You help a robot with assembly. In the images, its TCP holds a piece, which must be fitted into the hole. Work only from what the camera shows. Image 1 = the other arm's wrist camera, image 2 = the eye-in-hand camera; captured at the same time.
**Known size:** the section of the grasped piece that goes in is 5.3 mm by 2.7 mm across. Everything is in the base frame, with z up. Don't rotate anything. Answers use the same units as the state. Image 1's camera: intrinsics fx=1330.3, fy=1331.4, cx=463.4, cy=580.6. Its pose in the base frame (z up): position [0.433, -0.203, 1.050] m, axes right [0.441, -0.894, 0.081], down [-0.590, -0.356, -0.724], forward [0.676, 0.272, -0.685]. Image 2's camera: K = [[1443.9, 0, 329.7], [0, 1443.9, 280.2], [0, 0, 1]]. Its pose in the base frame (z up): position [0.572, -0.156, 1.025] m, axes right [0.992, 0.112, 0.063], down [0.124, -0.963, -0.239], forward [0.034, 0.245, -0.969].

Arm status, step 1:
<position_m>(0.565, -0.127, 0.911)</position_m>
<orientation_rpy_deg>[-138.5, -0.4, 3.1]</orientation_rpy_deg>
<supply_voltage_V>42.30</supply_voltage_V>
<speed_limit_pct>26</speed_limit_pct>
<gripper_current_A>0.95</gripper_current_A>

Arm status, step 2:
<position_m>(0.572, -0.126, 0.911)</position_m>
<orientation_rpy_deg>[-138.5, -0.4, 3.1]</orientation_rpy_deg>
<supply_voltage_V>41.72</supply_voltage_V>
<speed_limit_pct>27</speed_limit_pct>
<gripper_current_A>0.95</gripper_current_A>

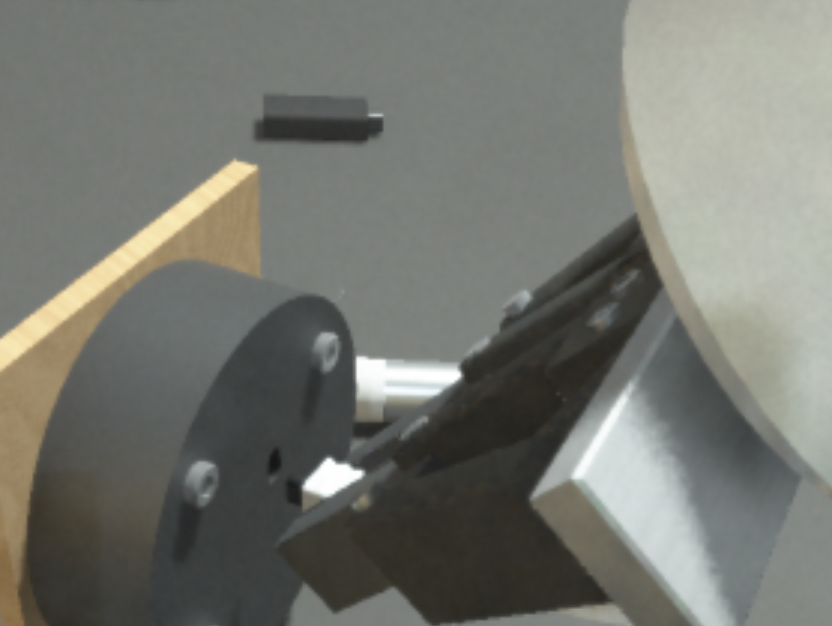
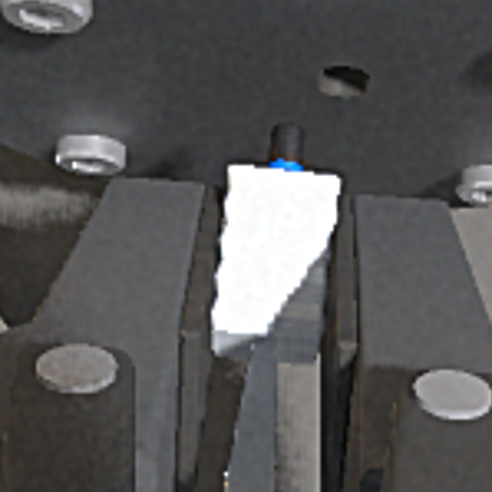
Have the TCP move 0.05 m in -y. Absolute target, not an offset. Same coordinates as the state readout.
(0.572, -0.176, 0.911)

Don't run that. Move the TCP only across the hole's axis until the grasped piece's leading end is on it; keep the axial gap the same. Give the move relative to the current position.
(0.004, 0.000, 0.000)

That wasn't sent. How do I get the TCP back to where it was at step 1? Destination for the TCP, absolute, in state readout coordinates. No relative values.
(0.565, -0.127, 0.911)
